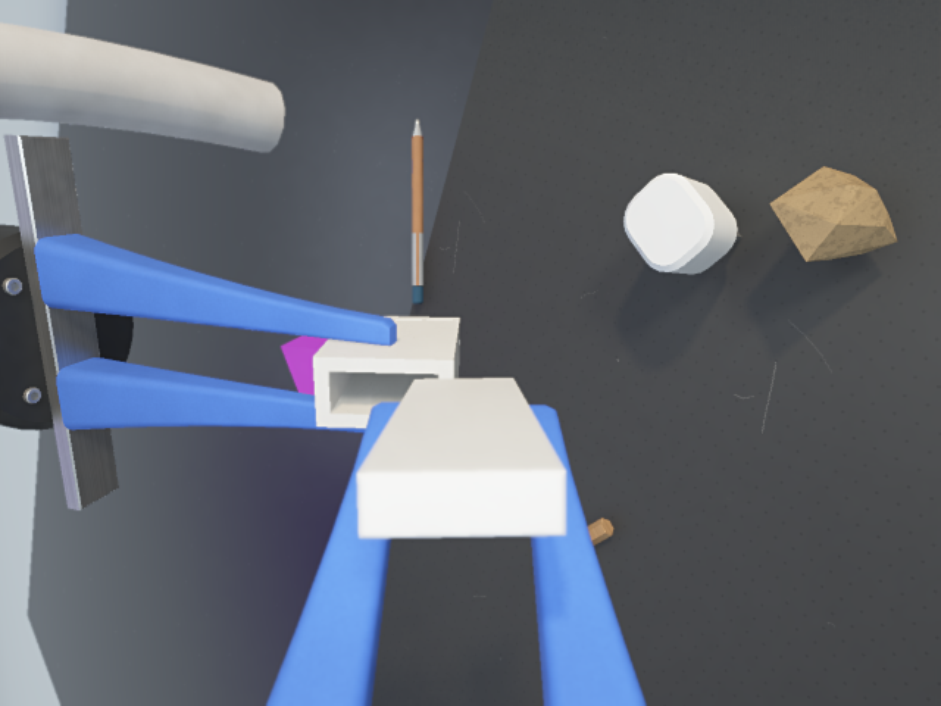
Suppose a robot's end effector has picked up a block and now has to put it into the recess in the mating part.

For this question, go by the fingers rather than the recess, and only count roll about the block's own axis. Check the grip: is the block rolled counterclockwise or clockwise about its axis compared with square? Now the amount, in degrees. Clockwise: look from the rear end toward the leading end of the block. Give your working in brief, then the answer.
Across its leading end, its midline runs from [417, 394] to [510, 393]
Square in the fingers, that would run from [417, 393] to [510, 394]
So it's rolled about 2° counterclockwise
=> Counterclockwise, 2 deg
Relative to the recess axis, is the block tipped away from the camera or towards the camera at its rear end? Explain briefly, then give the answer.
If it were straight, the block would be seen about 21° from end-on
It's seen about 9° from end-on
Its rear end leans 21 - 9 = 12° towards the camera, so its leading end points away from the camera
=> Towards
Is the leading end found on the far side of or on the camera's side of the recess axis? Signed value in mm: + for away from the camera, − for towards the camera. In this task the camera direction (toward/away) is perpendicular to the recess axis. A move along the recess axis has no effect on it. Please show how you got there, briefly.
Leading end at [464, 393], recess at [383, 394]
Gap along the axis ≈ 3.8 mm
Pushed straight in, it lands at [464, 388]
Its miss has a component of 25.4 px towards the camera
Scale that way ≈ 3.77 px/mm
Offset = 25.4 / 3.77 = 6.7 mm
=> -6.7
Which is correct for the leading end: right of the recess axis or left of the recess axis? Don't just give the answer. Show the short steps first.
Leading end at [464, 393], recess at [383, 394]
Gap along the axis ≈ 3.8 mm
Pushed straight in, it lands at [464, 388]
Its miss has a component of 76.9 px right
Scale that way ≈ 4.02 px/mm
Offset = 76.9 / 4.02 = 19.1 mm
=> Right
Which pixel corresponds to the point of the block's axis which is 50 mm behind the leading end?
[463, 442]
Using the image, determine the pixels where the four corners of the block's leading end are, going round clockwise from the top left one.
[417, 380], [510, 379], [511, 406], [417, 408]
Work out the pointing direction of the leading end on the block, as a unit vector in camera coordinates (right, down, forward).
[-0.01, -0.09, 1.00]
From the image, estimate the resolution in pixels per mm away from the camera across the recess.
3.7
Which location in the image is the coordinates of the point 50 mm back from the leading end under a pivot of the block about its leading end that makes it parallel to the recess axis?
[455, 499]
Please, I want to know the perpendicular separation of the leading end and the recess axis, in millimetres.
20.3 mm
